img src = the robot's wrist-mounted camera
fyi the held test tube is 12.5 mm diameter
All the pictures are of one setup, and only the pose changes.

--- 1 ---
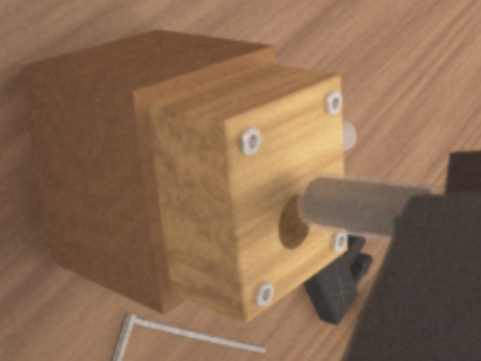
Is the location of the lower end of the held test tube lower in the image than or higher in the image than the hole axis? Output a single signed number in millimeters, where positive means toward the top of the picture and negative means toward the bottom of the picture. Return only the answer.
5.9
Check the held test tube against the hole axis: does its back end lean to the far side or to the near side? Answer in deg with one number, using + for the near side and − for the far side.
4.8
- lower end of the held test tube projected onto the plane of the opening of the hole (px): (288,193)

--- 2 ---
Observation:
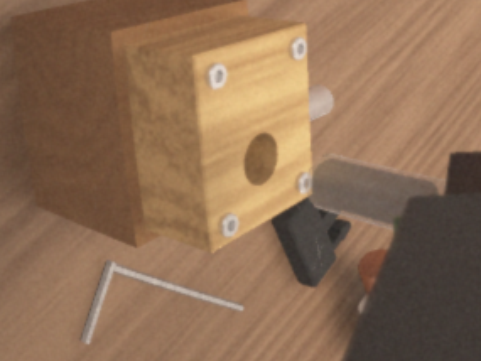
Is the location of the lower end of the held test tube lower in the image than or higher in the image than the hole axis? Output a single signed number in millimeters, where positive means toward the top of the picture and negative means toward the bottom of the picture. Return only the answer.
-1.5
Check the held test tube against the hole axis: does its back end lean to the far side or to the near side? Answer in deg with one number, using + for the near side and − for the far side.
8.5
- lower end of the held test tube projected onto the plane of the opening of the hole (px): (247,162)

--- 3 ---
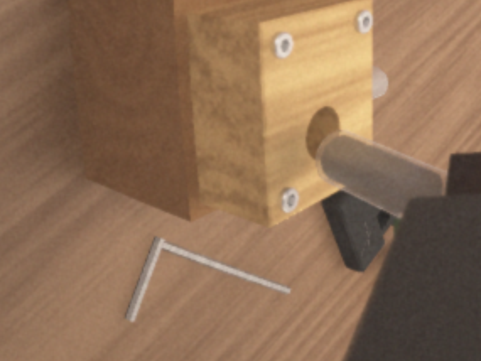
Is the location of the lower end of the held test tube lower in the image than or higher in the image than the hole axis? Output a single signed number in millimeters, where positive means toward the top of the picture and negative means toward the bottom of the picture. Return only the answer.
-4.2
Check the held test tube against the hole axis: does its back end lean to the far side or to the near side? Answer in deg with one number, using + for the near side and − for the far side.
8.8
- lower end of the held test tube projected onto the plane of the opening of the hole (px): (304,147)

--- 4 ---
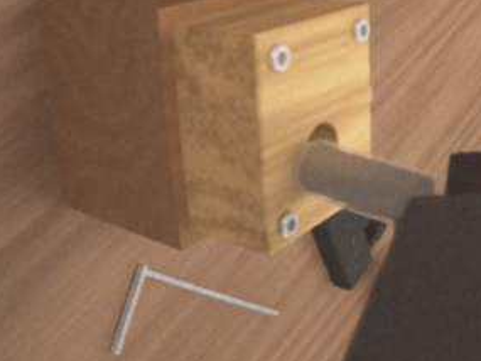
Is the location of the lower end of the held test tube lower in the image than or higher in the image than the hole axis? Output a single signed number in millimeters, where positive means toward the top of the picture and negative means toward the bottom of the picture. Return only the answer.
-3.6
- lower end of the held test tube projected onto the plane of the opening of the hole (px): (307,165)

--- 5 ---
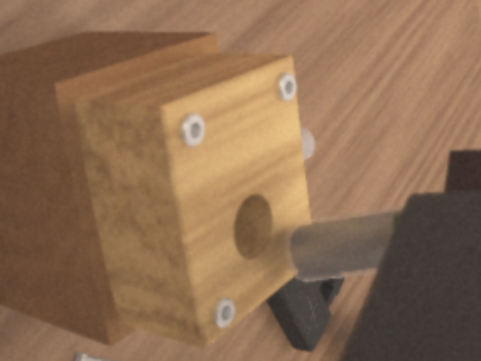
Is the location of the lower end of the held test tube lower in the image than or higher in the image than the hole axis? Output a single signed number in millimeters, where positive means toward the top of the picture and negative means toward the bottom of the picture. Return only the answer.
-3.6
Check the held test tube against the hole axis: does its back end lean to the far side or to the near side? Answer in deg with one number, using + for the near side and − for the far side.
-5.6
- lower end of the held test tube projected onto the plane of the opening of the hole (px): (279,249)

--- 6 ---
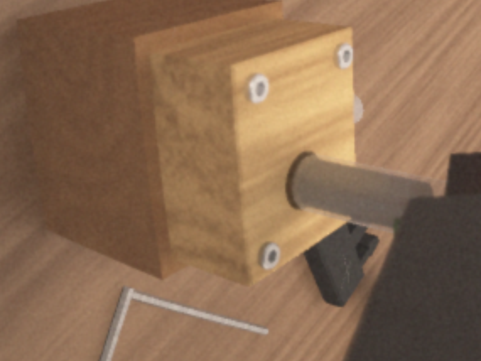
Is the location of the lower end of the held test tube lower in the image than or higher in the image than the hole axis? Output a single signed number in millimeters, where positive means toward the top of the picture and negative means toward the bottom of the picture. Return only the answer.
0.0
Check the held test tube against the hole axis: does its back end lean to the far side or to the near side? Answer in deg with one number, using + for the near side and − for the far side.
0.0
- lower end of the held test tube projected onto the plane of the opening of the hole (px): (303,180)

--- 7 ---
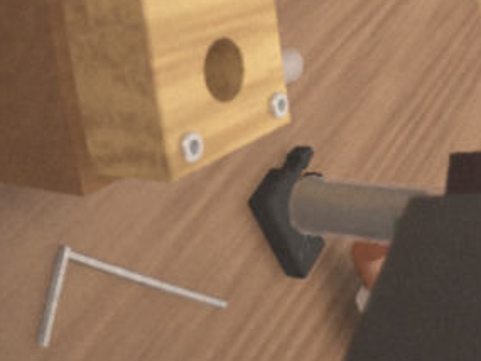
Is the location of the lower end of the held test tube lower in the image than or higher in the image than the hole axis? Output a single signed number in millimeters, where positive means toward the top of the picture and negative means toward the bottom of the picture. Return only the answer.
-27.1
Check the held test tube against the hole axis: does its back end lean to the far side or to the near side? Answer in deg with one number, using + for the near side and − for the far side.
-0.5
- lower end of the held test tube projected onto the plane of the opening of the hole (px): (269,201)
